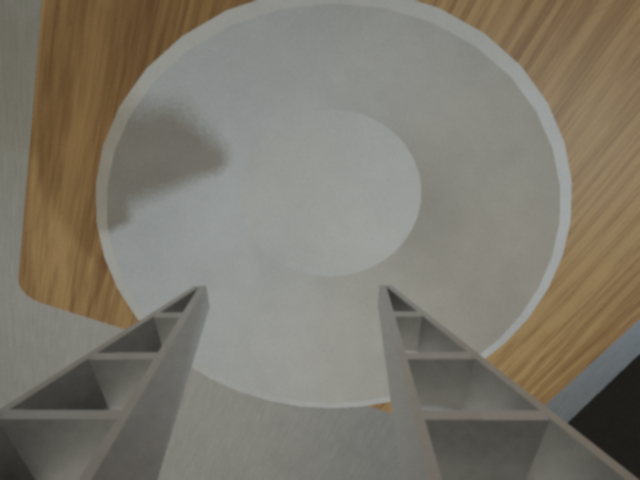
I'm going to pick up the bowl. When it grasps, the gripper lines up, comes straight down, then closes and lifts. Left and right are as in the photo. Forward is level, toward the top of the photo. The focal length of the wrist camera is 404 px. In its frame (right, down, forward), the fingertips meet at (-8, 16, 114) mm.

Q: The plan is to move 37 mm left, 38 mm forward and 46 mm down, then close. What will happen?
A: It swings in the fingers, since they grip too far from its center of mass.

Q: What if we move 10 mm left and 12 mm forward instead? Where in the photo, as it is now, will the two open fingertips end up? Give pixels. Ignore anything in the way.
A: (166, 260) and (345, 259)

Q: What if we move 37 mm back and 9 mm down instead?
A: (229, 364) and (367, 364)

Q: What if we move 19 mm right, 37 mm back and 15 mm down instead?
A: (285, 352) and (419, 352)

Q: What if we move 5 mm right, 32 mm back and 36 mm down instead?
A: (254, 303) and (375, 303)
